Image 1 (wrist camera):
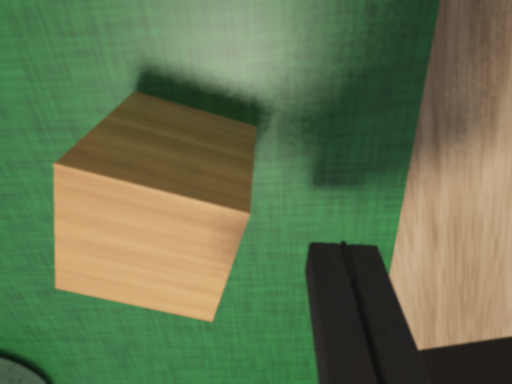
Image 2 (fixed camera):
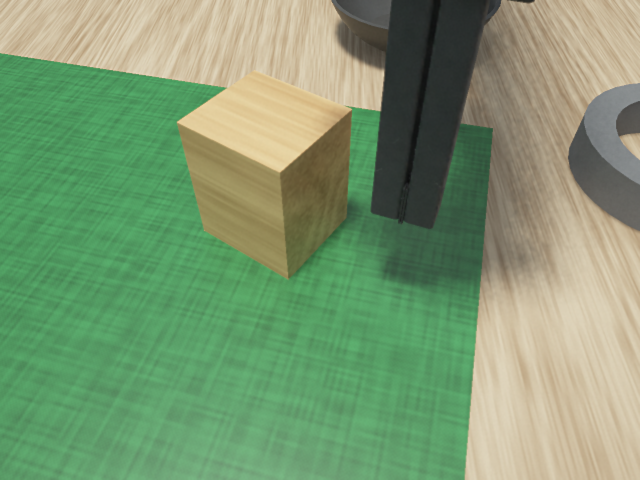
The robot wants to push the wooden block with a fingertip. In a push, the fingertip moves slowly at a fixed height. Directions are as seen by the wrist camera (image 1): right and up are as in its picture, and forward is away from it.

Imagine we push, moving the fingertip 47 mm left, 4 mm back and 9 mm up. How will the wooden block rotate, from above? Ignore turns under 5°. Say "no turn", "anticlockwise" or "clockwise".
no turn

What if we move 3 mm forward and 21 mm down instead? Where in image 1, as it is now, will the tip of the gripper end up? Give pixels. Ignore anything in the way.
[338, 311]

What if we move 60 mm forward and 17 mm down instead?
[313, 267]
